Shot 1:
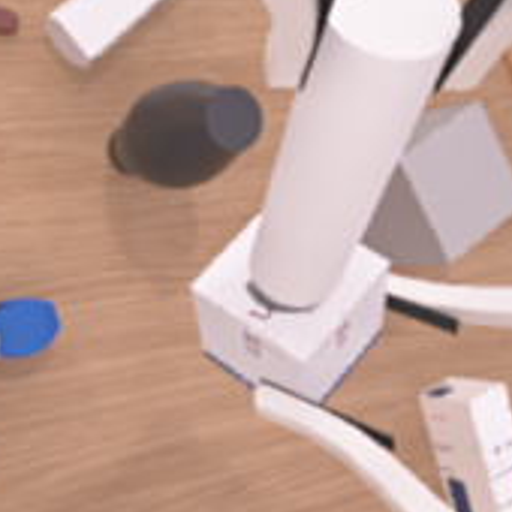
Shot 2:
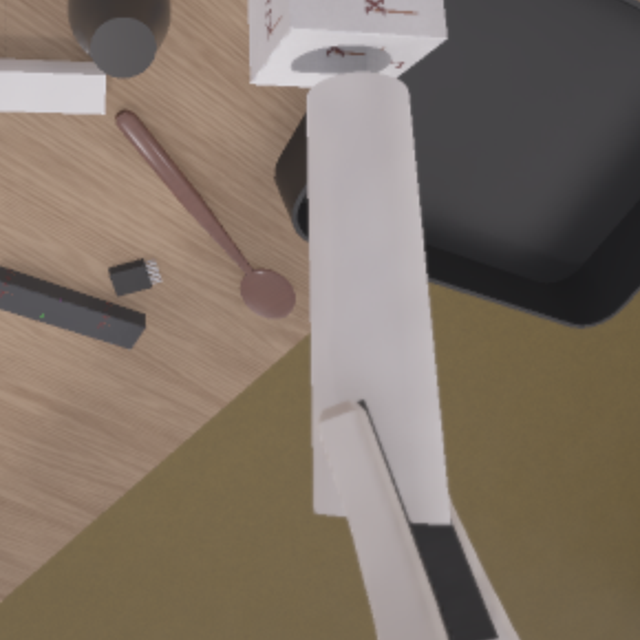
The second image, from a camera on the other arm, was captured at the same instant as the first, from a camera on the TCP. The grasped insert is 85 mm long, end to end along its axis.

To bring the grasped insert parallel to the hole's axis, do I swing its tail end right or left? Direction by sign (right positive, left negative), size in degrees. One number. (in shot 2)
+1

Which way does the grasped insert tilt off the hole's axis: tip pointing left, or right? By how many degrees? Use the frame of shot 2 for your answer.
right, 1°

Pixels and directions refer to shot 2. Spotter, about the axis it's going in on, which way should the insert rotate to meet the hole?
Counterclockwise

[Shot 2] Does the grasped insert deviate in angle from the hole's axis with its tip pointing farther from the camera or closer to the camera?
farther

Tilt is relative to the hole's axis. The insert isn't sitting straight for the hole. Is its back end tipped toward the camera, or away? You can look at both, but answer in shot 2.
Toward

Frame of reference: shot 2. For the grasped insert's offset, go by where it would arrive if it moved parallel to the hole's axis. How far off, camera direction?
2.4 mm too close to the camera.

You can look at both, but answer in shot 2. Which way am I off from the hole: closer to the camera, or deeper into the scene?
Closer to the camera.

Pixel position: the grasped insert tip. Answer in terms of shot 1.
(294, 264)

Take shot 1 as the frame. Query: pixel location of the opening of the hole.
(289, 273)

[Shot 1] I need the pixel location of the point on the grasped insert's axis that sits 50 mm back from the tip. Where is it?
(343, 136)

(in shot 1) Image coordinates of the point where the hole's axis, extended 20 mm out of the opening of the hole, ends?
(287, 227)

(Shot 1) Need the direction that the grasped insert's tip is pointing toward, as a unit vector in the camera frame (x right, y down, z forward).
[-0.07, 0.49, 0.87]

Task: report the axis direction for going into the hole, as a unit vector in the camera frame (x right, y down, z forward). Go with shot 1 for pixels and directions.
[0.13, 0.53, 0.84]

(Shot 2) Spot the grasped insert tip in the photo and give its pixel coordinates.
(356, 98)

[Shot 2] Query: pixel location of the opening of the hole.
(340, 64)

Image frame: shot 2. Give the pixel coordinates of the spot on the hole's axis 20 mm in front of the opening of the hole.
(345, 144)

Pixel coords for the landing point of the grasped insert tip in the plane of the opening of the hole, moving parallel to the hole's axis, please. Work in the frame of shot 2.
(354, 59)

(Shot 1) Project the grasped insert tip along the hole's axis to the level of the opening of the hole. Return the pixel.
(295, 285)

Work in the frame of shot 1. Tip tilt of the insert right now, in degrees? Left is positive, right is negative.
+12°

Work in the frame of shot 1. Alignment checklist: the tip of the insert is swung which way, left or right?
left
